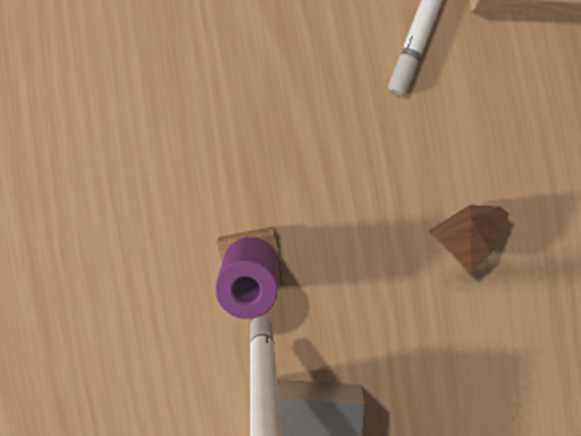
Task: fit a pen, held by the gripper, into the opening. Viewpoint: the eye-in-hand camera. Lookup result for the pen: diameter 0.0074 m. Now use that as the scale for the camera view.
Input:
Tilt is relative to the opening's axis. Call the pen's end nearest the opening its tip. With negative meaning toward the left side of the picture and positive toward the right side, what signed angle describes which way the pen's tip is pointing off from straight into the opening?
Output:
-3°

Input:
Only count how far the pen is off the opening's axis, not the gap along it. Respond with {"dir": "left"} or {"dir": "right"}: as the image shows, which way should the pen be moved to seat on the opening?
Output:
{"dir": "left"}

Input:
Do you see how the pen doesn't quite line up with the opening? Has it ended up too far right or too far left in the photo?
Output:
It's ended up too far right.

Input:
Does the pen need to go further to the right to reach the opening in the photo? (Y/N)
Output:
N

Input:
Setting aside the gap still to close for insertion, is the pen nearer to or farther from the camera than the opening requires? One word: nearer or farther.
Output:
farther
